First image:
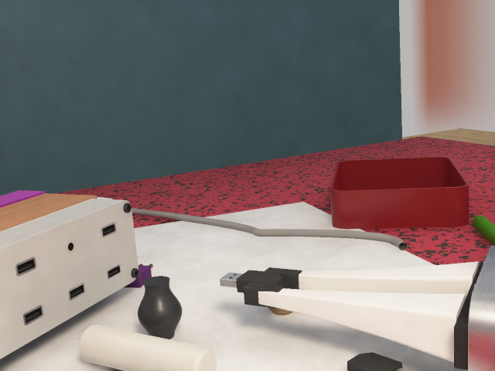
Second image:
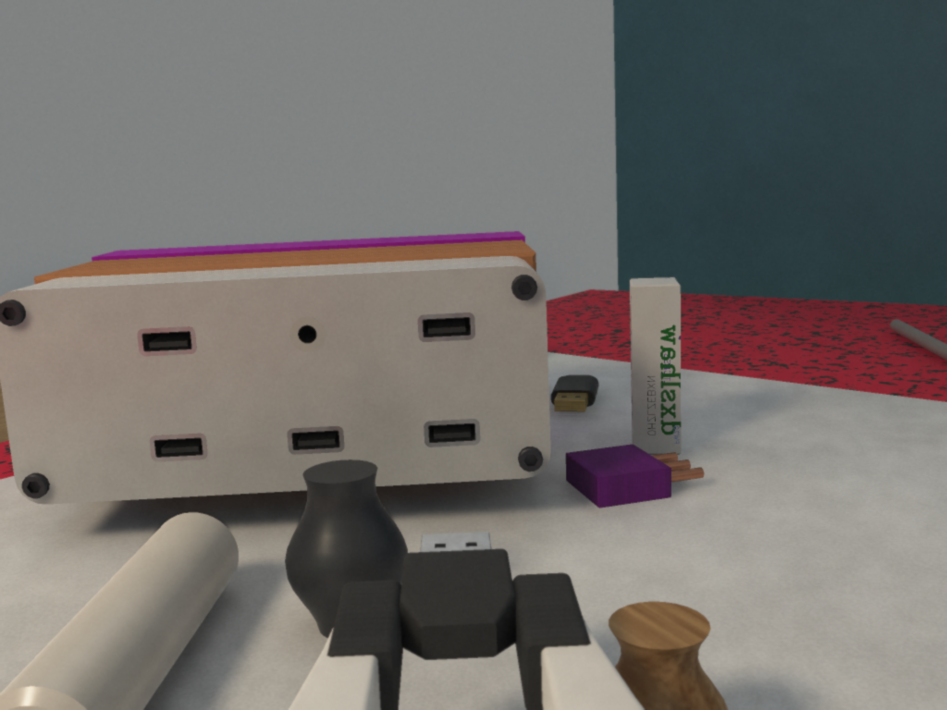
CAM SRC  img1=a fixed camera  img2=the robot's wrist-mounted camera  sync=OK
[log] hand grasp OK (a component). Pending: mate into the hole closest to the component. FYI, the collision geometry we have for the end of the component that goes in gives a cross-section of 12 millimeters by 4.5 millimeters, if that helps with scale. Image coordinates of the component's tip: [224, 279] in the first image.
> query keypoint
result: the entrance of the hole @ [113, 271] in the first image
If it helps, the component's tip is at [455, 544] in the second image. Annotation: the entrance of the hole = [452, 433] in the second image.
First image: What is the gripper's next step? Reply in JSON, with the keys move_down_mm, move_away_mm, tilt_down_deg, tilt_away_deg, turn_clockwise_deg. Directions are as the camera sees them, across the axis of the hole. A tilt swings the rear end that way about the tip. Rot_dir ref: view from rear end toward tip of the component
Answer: {"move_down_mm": 2.7, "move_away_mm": 1.2, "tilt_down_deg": 0, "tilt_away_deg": 0, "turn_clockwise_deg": -1}
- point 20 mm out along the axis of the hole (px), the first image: [139, 274]
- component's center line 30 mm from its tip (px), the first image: [271, 283]
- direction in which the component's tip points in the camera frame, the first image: [-0.89, -0.02, 0.45]
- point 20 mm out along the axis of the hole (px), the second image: [452, 455]
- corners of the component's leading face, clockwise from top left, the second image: [421, 533], [489, 531], [490, 555], [422, 558]
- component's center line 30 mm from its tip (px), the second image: [458, 624]
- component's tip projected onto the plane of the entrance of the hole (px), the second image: [451, 422]
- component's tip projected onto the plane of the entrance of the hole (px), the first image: [113, 267]
